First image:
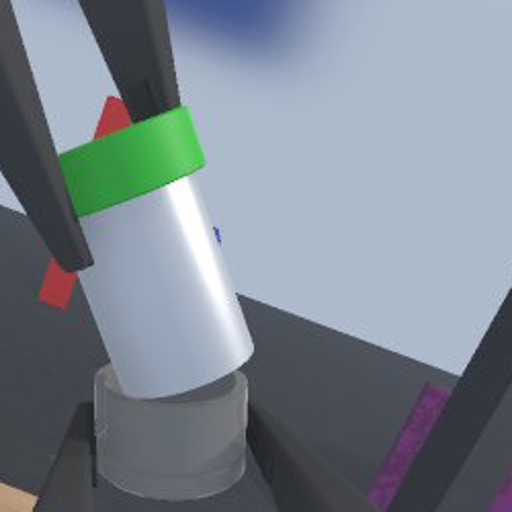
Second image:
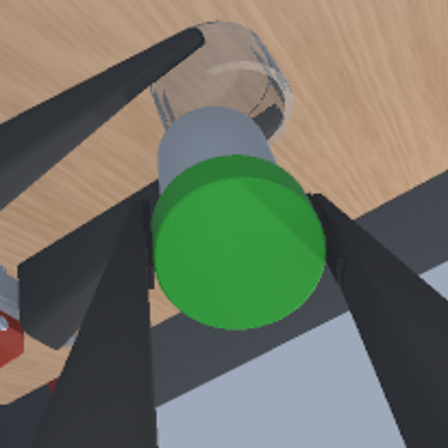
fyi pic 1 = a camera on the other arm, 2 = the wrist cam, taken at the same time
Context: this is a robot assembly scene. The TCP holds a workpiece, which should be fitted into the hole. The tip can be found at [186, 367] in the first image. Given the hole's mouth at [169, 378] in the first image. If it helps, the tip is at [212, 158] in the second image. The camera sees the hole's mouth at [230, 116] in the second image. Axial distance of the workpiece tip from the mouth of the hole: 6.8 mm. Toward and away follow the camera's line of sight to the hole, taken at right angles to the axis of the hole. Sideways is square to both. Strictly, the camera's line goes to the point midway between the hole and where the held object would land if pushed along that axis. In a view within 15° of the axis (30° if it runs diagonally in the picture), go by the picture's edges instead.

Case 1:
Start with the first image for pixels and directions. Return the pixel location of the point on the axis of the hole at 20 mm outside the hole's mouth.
[170, 300]

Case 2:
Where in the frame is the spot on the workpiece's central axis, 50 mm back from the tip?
[112, 162]

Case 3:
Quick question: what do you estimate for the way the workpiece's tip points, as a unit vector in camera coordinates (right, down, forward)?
[0.36, 0.92, 0.18]

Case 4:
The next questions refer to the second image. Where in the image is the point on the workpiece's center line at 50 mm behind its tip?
[236, 244]

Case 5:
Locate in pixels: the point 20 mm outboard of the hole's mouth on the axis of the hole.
[252, 160]

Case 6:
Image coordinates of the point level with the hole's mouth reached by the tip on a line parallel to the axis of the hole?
[206, 143]

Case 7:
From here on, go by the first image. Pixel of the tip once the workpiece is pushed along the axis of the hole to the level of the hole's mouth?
[186, 394]

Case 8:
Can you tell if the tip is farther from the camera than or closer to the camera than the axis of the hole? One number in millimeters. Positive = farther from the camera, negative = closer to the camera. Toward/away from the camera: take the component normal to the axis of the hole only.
-10.4

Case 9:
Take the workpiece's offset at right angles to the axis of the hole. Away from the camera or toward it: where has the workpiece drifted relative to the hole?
Toward it

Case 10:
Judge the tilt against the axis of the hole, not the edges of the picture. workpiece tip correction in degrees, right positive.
-20

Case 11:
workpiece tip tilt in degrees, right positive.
20

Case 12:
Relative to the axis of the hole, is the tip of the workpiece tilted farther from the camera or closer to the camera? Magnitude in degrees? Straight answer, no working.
closer, 1°
